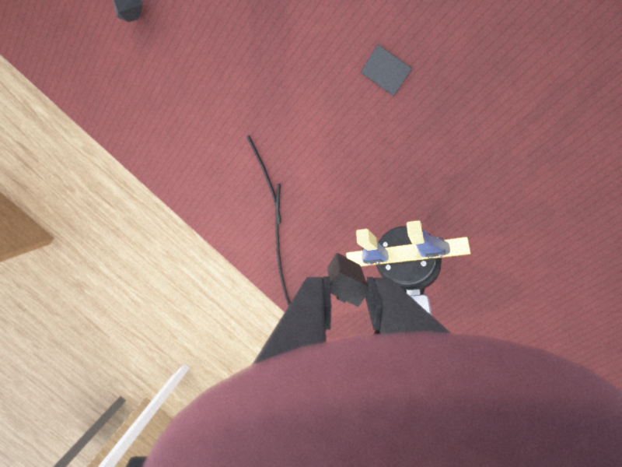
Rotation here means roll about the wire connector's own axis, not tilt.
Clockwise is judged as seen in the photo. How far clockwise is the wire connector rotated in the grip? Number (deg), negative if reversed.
30
